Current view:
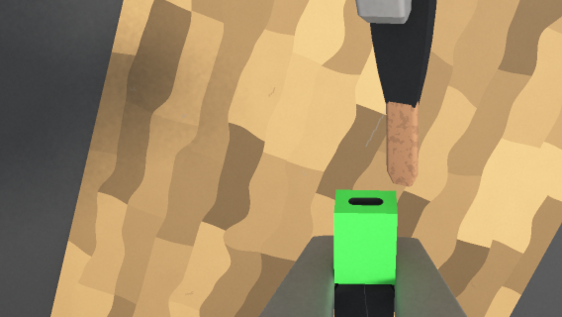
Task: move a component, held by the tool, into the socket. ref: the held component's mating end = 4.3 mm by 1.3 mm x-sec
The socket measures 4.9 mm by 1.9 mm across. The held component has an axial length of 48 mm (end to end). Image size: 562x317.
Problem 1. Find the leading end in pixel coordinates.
(402, 183)

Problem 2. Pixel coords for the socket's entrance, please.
(365, 201)

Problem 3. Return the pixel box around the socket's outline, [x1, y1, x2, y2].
[348, 197, 383, 205]

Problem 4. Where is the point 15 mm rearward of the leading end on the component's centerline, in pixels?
(401, 71)

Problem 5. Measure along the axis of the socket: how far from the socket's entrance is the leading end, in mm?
6.5 mm

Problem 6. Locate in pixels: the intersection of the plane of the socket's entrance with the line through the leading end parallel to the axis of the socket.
(400, 226)

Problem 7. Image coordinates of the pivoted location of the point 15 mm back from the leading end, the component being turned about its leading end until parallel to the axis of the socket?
(406, 76)

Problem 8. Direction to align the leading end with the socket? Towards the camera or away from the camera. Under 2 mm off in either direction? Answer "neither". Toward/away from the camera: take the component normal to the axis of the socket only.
Away

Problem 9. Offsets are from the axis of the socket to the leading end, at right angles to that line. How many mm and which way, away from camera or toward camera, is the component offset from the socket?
5.4 mm toward the camera.

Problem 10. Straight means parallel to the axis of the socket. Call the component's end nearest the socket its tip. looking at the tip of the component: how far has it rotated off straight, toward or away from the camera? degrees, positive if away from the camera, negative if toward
-6°

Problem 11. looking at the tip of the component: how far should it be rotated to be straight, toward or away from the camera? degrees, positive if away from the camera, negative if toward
+6°

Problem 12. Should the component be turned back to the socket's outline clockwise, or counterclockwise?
counterclockwise

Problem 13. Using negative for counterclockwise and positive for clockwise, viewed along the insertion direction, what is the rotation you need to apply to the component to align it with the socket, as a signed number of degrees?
-27°

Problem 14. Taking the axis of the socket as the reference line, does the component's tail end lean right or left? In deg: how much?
Left, 2°

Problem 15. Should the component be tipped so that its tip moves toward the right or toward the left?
Its tip should move toward the left.

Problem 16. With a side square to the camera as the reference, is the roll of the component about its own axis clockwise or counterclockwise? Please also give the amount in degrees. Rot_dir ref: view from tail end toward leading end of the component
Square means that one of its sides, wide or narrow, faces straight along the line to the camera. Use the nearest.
Clockwise, 24°

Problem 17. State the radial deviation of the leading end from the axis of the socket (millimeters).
7.2 mm
